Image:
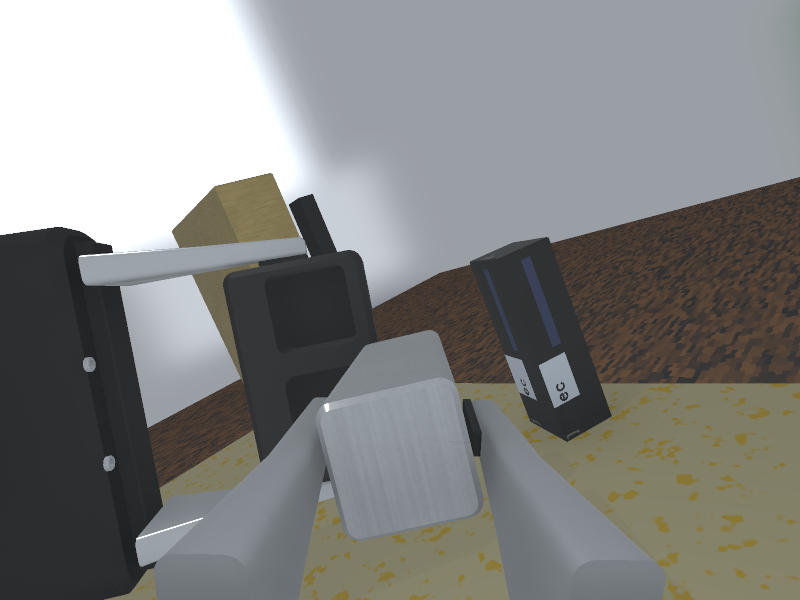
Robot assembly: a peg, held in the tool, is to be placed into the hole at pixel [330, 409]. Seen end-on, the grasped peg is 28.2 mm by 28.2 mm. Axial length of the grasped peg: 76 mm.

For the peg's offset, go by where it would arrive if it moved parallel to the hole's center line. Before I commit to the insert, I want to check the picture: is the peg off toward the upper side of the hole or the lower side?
It's off toward the upper side in the picture.

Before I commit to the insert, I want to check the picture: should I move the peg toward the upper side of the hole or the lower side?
Move it toward the lower side in the picture.

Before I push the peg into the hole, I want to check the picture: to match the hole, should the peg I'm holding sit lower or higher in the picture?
lower

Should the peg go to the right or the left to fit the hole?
It should go to the left.

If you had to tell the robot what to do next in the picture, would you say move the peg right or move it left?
I'd say move it left.

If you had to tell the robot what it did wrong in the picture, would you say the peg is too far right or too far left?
I'd say it's too far right.

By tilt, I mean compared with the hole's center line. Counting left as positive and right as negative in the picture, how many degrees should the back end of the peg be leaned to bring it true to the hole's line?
-5°

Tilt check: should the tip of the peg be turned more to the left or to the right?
left

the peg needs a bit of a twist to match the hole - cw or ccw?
cw

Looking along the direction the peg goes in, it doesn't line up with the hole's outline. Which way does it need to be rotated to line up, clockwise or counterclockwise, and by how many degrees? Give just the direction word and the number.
clockwise 3

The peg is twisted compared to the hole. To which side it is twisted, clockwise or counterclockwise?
Counterclockwise

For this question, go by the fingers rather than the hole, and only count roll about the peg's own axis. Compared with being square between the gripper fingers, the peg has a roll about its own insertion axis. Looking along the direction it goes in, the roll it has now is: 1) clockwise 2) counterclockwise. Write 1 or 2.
2
